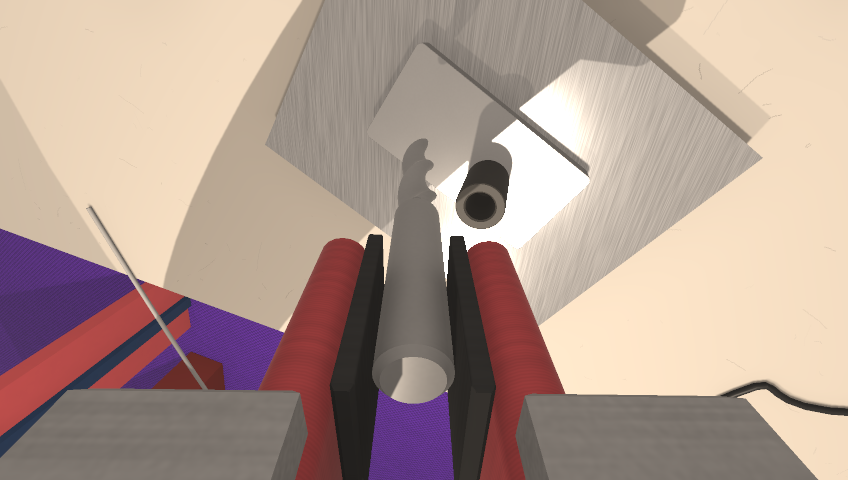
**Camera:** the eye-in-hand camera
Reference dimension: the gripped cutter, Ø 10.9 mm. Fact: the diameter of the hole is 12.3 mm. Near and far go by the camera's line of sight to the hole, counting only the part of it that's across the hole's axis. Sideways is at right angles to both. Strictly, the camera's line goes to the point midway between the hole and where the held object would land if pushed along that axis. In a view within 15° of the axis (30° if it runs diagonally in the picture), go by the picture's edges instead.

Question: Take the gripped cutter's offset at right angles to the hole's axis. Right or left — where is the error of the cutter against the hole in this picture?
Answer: Left
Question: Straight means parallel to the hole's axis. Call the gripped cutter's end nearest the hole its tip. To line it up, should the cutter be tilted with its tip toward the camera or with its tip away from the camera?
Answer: Tilt it 6.4° with its tip toward the camera.
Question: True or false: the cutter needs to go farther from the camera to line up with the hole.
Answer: True
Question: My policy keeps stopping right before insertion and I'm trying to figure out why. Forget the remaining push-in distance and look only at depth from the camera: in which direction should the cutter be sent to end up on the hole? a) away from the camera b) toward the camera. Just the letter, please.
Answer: a
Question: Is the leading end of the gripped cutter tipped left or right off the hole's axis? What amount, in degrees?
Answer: left, 13.0 degrees
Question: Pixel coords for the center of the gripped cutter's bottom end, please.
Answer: (418, 150)
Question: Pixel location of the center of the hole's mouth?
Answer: (479, 207)
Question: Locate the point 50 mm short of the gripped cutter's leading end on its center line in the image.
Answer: (417, 200)
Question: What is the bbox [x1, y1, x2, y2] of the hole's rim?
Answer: [465, 193, 495, 220]
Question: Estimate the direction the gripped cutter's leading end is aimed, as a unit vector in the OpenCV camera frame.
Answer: [-0.01, -0.48, 0.88]
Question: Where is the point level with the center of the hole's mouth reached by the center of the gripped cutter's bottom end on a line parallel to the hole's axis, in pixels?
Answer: (420, 147)
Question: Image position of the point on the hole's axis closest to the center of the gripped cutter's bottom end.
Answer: (478, 210)
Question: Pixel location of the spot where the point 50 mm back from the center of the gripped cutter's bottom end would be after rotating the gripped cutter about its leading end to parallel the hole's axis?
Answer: (371, 198)
